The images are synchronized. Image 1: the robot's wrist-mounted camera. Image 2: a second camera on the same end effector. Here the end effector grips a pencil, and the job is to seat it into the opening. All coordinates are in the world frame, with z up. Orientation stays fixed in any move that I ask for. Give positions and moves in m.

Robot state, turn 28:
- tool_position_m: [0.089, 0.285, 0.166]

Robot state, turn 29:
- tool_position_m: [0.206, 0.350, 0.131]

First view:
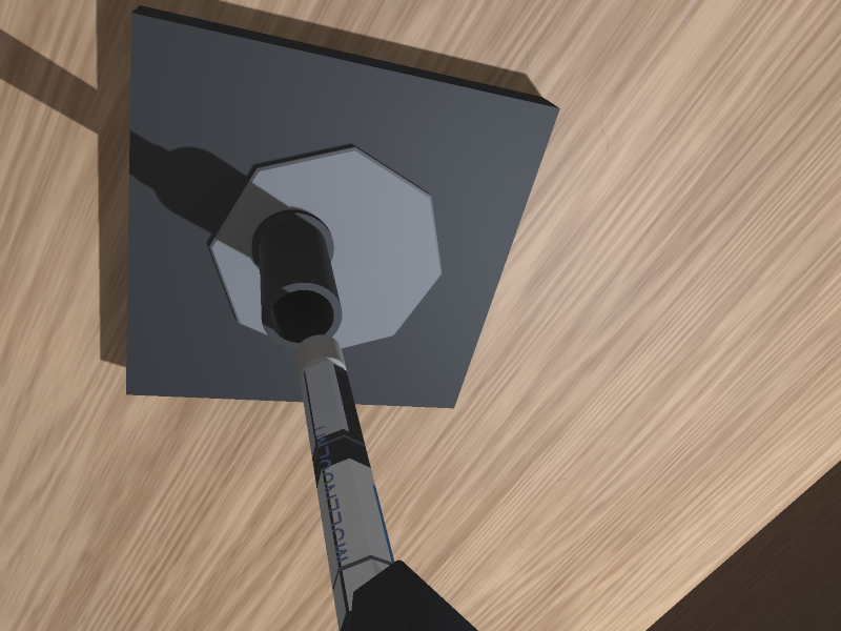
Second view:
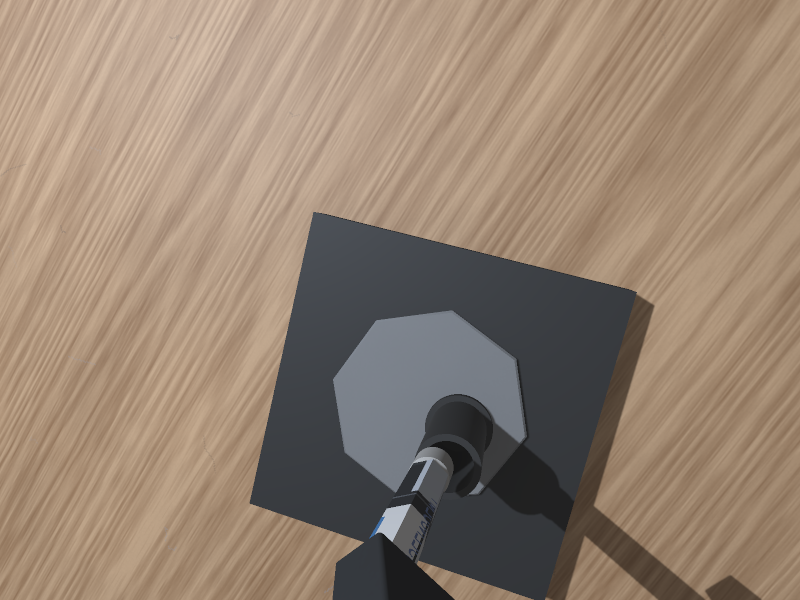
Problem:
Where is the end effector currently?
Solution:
[0.206, 0.350, 0.131]
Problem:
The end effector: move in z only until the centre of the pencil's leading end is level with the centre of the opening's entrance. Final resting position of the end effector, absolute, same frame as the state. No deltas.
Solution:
[0.206, 0.350, 0.122]
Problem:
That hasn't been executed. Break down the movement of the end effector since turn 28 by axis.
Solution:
[0.117, 0.065, -0.035]
